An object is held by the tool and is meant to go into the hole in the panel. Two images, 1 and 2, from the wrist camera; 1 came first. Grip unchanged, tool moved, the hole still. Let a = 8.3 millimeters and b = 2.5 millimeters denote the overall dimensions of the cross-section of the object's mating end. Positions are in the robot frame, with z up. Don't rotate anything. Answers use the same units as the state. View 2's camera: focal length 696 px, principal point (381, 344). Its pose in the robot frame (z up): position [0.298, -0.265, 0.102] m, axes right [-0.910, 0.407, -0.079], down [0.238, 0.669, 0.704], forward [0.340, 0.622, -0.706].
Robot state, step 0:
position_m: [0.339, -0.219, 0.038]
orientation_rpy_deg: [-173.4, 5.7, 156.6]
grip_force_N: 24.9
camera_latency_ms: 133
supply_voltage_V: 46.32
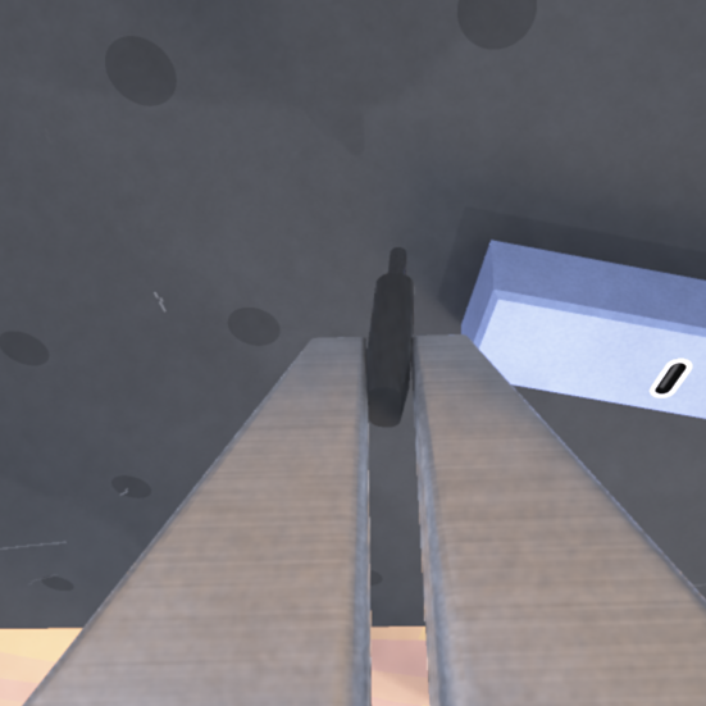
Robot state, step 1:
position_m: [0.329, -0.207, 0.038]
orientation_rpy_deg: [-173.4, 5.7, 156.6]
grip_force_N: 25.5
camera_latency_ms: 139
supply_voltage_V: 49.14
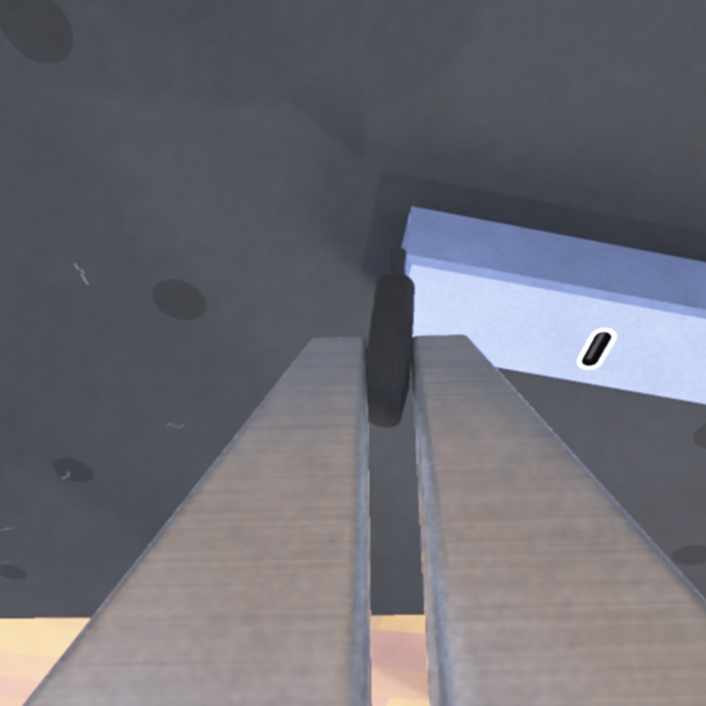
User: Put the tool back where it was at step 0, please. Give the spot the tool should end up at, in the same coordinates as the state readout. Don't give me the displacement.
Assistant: [0.339, -0.219, 0.038]
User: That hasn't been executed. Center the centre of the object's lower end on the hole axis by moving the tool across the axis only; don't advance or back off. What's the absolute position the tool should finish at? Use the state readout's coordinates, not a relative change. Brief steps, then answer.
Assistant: Now at [0.329, -0.207, 0.038]
Move by [-0.023, 0.033, 0.000]
x: 0.329 - 0.023 = 0.306
y: -0.207 + 0.033 = -0.174
z: 0.038 + 0.000 = 0.038
=> [0.306, -0.174, 0.038]
